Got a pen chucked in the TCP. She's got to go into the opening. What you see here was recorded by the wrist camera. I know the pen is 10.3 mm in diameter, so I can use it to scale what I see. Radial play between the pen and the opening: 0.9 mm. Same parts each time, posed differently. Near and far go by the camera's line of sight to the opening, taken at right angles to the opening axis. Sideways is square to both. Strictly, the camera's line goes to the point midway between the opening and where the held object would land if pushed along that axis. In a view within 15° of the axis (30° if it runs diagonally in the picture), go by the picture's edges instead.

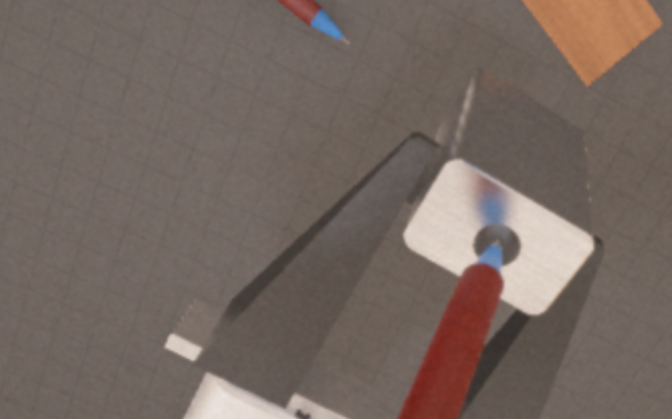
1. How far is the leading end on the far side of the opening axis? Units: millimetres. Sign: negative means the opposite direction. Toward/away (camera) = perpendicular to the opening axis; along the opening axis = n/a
-1.5

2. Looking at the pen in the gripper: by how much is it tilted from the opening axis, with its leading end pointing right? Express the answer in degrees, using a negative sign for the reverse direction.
8

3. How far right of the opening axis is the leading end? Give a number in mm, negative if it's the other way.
0.3

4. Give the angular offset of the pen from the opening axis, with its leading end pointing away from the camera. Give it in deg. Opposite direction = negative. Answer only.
-3

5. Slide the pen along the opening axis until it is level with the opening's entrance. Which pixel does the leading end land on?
[498, 240]

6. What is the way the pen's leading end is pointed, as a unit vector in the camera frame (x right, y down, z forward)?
[0.22, -0.60, 0.77]

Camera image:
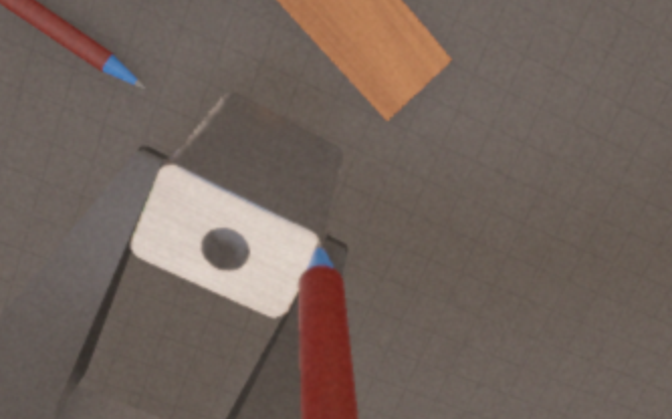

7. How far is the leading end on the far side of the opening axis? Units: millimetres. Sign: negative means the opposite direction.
-12.6

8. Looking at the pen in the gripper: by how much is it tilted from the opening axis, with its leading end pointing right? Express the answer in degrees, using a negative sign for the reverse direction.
-9

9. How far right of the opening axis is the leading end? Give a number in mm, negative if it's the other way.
20.3

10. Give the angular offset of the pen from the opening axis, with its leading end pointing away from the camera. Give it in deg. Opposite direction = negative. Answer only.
-2

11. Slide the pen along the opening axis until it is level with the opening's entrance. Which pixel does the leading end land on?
[319, 238]

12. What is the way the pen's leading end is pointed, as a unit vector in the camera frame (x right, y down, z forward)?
[-0.18, -0.60, 0.78]

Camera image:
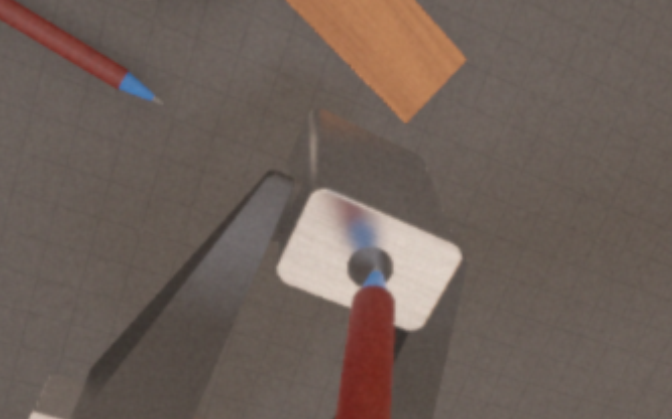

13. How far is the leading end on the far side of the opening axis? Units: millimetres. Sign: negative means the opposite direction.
-0.5

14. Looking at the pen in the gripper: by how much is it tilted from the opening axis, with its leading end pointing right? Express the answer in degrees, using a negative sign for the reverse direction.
7

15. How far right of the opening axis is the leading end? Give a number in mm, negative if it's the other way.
1.7

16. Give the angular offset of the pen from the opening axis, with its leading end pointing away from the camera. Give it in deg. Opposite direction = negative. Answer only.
0

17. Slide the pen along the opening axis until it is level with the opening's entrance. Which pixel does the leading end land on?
[376, 265]

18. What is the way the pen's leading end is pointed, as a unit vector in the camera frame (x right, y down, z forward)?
[-0.05, -0.54, 0.84]

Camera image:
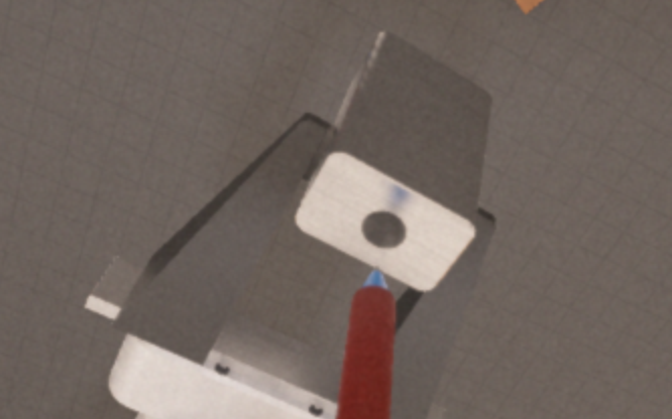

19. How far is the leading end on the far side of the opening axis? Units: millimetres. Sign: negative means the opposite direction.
4.2

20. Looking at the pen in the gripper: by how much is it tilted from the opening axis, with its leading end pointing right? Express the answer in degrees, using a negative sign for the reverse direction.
-4

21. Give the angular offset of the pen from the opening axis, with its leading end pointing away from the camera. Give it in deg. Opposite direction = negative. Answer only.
13

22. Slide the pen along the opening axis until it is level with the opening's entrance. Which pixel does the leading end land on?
[383, 243]

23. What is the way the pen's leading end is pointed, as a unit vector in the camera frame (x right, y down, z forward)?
[-0.05, -0.54, 0.84]

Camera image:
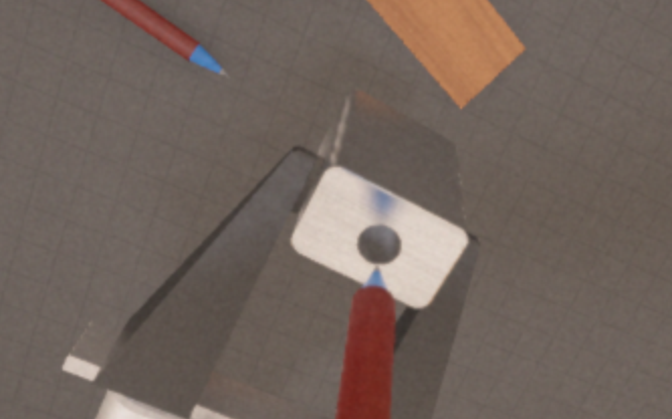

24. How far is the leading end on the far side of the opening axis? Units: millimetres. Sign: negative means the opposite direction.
0.0

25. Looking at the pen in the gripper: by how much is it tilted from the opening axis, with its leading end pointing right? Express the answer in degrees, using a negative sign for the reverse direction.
0

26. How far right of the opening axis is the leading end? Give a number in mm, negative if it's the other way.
0.0

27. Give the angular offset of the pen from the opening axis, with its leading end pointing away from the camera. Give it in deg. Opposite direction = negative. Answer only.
0

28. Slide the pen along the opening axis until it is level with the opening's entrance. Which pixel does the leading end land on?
[379, 245]

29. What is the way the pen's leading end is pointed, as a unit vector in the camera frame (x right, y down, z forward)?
[-0.05, -0.54, 0.84]

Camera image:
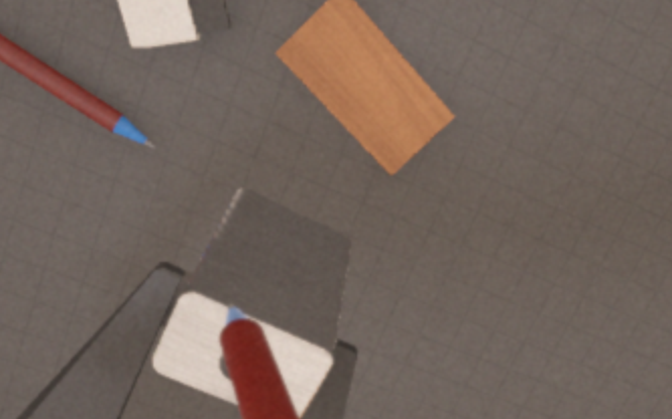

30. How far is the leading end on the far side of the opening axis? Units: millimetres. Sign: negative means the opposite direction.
-17.1

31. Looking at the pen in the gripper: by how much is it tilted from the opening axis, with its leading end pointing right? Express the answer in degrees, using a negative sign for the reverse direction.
-16

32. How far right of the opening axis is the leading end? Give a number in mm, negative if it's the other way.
-7.8

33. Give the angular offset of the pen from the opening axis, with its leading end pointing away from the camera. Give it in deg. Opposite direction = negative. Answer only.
11

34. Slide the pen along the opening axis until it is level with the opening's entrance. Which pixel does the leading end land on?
[231, 303]

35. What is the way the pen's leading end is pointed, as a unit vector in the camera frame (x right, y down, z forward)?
[-0.38, -0.45, 0.81]

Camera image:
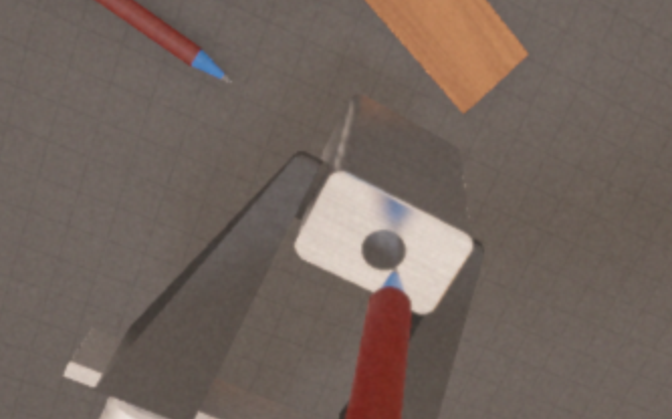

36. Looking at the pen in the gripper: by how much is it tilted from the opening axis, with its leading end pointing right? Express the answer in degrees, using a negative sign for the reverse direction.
2

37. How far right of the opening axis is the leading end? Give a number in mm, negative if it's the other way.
3.4

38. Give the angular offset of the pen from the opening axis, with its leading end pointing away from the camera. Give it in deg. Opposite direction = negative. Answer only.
0

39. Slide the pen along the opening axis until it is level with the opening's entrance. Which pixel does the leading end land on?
[396, 250]

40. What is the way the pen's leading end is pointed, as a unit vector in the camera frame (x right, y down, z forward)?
[-0.01, -0.54, 0.84]

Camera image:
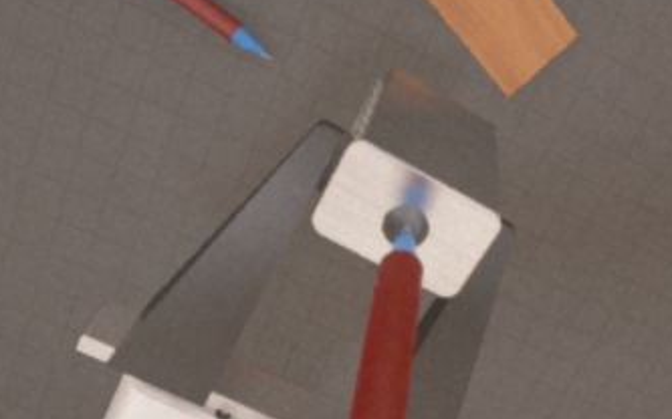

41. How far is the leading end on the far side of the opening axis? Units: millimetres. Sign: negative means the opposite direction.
-1.6

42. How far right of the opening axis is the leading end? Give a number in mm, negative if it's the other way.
0.5

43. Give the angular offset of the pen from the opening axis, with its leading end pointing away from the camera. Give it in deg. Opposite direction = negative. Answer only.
-7

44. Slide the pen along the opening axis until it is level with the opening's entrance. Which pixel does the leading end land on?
[408, 222]

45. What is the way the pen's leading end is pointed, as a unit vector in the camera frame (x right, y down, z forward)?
[0.02, -0.64, 0.77]
